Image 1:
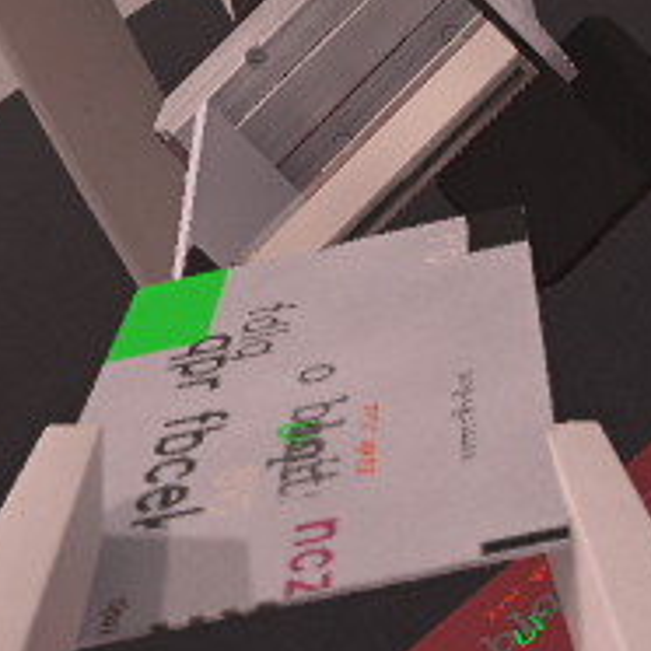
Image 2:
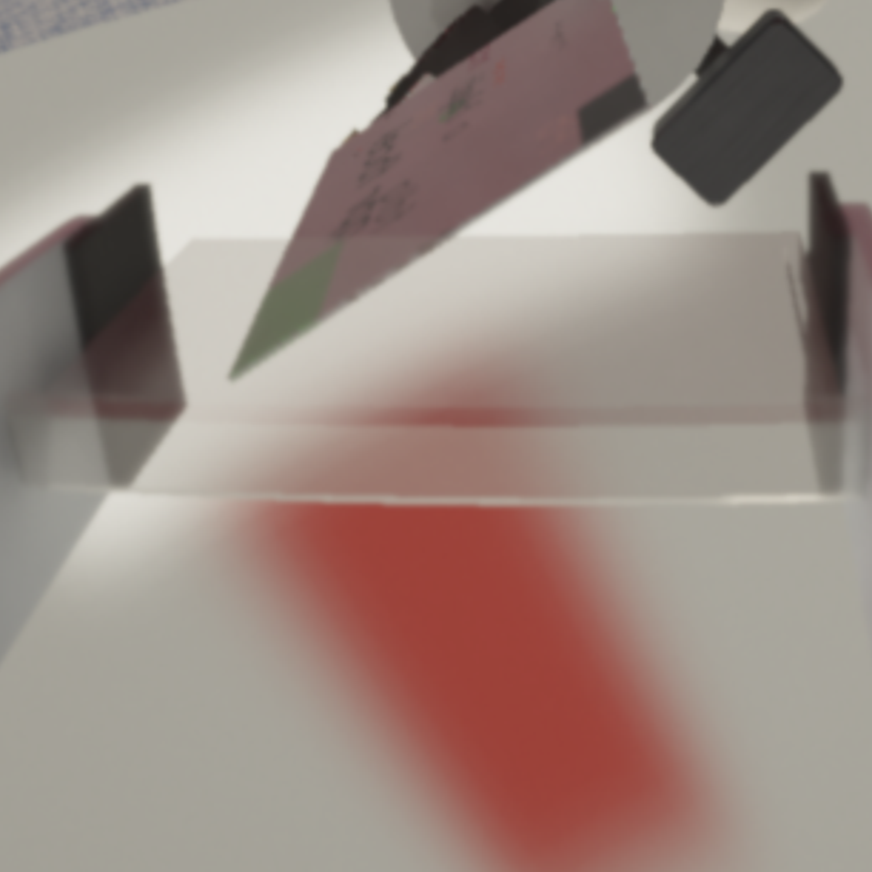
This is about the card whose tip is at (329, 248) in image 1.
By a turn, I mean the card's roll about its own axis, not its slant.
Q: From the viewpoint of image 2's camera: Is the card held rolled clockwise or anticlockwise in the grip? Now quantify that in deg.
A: Clockwise, 14°
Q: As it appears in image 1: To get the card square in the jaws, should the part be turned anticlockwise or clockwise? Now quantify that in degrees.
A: Clockwise, 14°
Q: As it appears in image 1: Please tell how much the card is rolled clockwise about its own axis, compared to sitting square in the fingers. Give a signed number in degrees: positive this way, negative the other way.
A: -14
